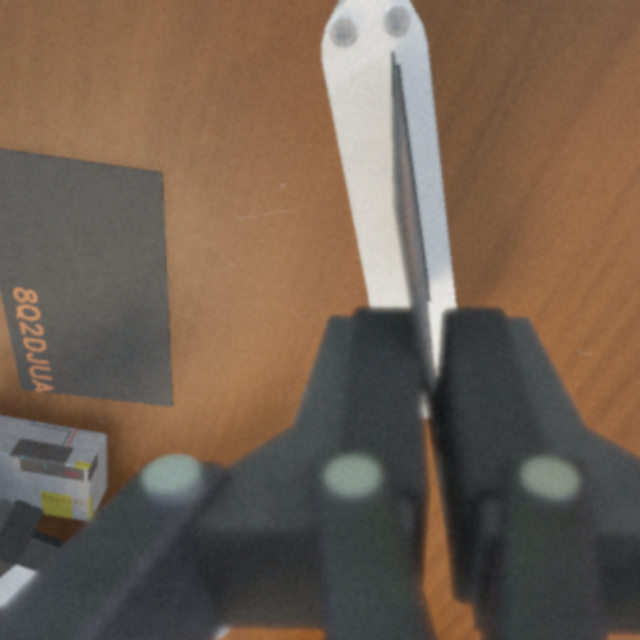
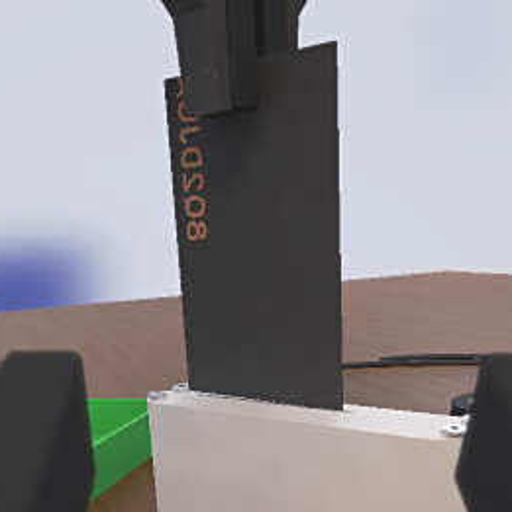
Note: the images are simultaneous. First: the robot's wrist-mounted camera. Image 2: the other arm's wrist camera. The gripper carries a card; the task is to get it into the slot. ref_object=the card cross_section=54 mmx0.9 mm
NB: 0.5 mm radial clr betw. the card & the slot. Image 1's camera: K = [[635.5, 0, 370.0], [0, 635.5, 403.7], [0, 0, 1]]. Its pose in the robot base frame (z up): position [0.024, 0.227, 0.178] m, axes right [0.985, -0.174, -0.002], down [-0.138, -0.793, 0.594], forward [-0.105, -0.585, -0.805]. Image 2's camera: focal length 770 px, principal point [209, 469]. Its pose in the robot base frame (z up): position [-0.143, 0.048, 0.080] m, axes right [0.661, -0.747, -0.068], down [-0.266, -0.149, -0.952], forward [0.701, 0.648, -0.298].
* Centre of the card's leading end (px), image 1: [410, 183]
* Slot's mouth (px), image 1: [413, 196]
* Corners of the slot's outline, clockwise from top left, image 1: [391, 67], [400, 66], [431, 300], [424, 301]
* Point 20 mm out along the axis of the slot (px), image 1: [418, 228]
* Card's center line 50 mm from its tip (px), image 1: [419, 285]
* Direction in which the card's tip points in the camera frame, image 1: [0.02, -0.61, 0.79]
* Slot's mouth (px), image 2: [269, 402]
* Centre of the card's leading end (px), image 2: [260, 399]
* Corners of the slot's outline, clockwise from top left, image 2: [196, 395], [200, 393], [355, 411], [351, 413]
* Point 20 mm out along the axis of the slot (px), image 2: [266, 331]
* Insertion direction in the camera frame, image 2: [0.07, 0.95, 0.30]
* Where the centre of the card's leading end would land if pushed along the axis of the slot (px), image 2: [260, 401]
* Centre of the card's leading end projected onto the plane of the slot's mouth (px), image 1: [410, 183]

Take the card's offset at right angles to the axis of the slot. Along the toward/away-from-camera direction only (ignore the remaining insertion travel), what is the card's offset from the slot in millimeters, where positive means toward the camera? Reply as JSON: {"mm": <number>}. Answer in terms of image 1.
{"mm": 3.2}

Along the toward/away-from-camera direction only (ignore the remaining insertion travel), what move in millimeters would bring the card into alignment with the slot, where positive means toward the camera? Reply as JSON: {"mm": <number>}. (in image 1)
{"mm": -3.2}

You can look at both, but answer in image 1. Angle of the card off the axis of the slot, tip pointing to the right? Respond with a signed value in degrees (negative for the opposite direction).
1.3

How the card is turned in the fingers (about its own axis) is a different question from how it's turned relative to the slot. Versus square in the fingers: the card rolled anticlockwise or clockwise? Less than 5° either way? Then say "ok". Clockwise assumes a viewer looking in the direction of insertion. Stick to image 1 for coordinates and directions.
Anticlockwise

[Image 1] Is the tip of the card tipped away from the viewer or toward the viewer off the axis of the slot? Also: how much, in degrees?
Toward, 0.8°

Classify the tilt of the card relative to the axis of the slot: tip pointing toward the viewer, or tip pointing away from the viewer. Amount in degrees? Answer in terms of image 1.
Toward, 0.8°

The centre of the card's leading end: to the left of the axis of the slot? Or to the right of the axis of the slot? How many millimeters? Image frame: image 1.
Left, 0.2 mm

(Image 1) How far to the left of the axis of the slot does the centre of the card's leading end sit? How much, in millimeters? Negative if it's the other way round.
0.2
